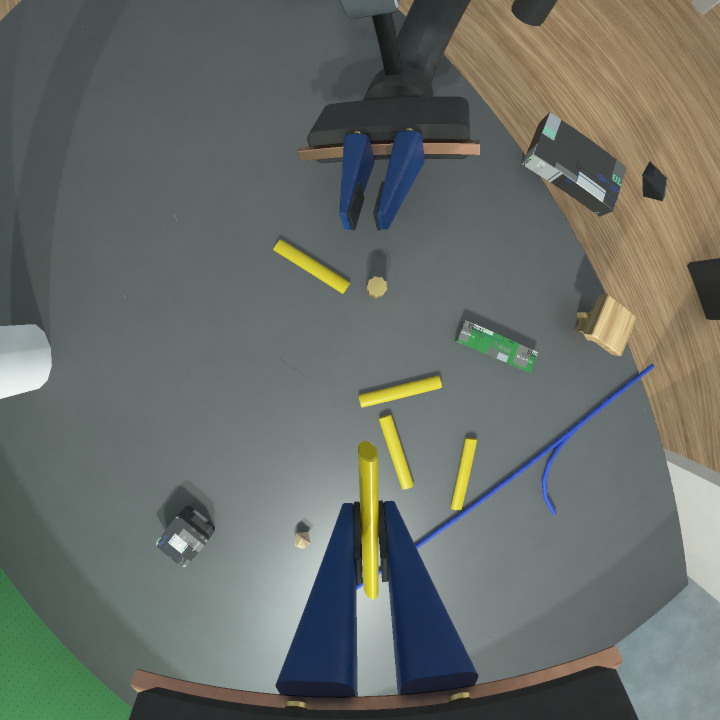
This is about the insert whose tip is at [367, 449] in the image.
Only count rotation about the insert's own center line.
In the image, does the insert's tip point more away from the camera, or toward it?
Toward
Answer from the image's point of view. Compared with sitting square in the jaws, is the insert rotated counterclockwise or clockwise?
Counterclockwise
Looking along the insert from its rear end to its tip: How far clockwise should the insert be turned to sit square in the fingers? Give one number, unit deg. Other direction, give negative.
-11
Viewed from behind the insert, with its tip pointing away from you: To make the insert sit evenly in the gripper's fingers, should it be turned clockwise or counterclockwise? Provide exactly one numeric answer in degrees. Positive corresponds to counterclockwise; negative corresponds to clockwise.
11
